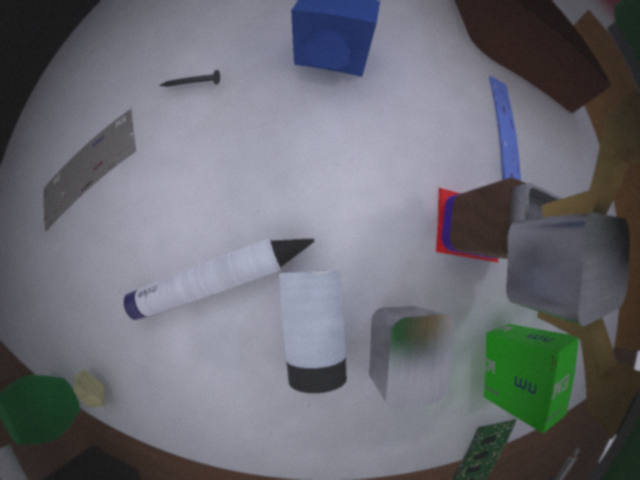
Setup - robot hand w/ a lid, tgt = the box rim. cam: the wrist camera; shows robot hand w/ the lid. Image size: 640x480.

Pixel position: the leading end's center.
(542, 260)

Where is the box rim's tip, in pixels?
(551, 220)

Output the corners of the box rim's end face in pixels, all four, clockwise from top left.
(525, 180), (571, 203), (569, 255), (523, 243)

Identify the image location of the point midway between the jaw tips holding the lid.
(551, 261)

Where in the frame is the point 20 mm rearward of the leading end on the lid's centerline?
(584, 264)

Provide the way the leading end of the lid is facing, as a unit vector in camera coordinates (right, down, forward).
[0.00, 0.00, 1.00]

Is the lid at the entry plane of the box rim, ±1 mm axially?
yes

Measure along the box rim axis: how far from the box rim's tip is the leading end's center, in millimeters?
0.9 mm

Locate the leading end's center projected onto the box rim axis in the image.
(552, 220)

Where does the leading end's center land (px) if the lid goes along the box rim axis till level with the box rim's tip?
(540, 260)

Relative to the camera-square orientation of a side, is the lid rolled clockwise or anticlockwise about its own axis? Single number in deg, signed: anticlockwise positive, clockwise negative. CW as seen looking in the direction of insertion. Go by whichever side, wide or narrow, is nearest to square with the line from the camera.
5.2

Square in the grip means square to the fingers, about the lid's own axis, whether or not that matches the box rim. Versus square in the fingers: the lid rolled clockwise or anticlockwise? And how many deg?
0.0°

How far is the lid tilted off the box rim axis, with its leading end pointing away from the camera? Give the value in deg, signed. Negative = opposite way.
1.2

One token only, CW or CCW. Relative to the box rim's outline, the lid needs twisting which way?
CW

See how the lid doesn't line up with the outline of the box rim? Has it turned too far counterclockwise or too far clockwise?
counterclockwise

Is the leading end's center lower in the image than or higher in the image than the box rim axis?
lower

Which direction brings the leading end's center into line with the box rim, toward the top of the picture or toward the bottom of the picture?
up

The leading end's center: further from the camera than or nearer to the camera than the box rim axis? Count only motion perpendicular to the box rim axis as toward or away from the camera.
nearer

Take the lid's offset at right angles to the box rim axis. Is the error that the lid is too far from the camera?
No
